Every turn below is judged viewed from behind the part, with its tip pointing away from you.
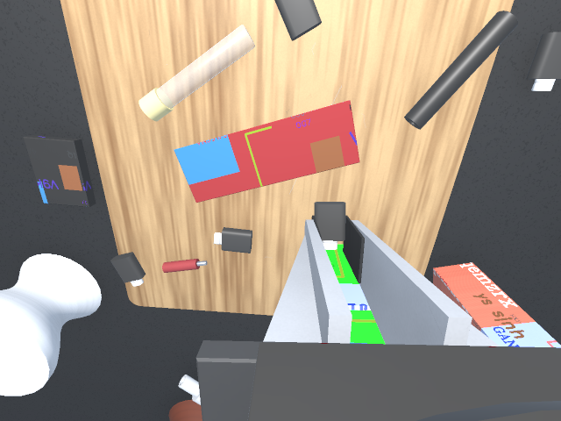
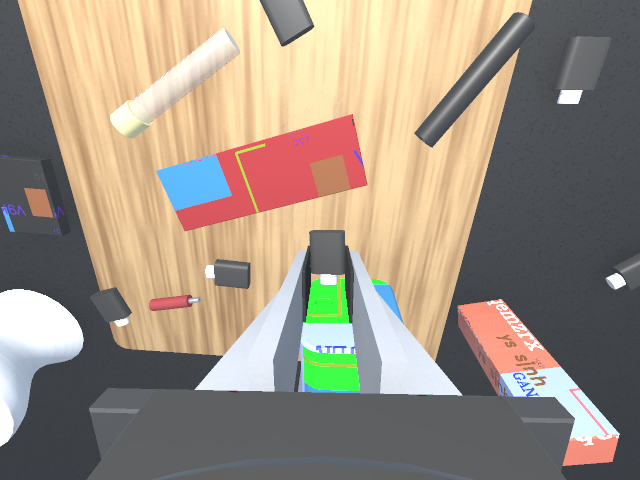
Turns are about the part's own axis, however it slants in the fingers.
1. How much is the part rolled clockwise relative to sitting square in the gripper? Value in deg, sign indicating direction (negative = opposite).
10
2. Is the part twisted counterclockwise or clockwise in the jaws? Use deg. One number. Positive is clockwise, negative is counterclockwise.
10
